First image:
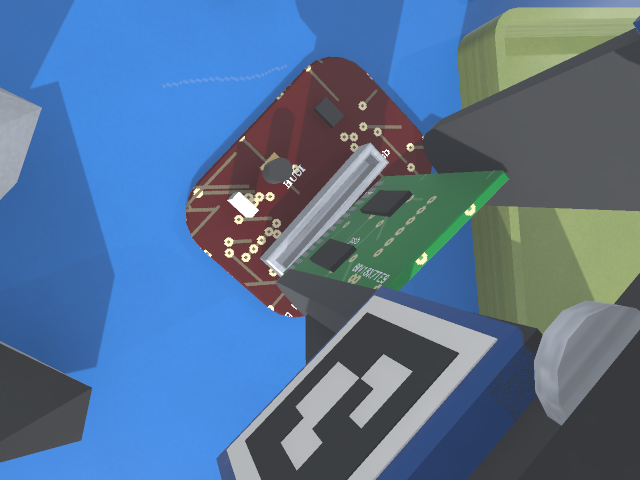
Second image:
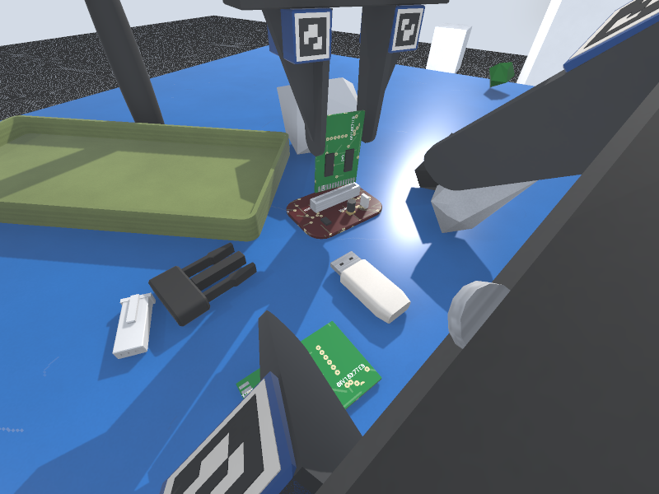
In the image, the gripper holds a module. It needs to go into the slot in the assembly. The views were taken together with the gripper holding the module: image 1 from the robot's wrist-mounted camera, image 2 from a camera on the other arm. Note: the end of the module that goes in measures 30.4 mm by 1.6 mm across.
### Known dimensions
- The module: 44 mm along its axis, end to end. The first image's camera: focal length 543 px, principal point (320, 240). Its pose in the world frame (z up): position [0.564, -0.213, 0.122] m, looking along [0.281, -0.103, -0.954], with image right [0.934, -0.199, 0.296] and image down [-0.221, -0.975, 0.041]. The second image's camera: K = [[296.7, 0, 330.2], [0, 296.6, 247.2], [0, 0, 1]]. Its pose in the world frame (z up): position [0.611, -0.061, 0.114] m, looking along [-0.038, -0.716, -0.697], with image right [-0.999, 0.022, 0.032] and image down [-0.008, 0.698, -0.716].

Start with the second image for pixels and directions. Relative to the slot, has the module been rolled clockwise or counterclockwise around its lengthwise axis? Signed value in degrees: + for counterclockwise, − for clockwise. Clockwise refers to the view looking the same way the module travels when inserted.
-4
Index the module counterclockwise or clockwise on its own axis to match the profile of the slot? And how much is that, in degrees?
4° counterclockwise
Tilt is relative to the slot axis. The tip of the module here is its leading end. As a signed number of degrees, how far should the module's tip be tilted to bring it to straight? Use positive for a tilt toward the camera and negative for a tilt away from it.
-3°
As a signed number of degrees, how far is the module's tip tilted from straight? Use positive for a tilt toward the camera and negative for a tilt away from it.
+3°
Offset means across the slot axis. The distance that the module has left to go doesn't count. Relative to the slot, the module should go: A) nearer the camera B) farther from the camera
A
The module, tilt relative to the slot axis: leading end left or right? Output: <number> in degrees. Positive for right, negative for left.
-2
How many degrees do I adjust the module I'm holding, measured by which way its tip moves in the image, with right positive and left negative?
2°
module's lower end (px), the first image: (335, 226)
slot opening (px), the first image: (329, 209)
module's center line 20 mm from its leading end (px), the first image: (369, 234)
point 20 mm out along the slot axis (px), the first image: (364, 208)
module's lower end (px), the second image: (335, 186)
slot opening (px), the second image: (336, 192)
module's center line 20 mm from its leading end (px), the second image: (338, 156)
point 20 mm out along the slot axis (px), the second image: (337, 162)
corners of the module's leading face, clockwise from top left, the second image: (314, 191), (354, 181), (355, 182), (315, 193)
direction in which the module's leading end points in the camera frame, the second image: [-0.06, 0.75, 0.66]
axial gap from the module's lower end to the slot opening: 1 mm
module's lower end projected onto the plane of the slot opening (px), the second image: (335, 188)
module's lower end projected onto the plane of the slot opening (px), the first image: (333, 226)
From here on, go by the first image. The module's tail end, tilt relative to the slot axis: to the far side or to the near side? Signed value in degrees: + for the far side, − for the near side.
-1
